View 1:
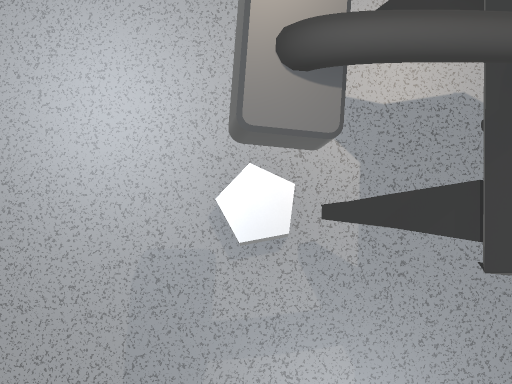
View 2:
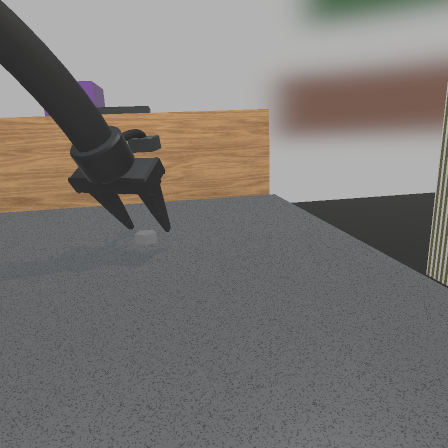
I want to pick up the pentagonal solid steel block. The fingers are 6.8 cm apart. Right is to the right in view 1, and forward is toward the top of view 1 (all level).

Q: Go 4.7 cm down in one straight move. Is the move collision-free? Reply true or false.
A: false
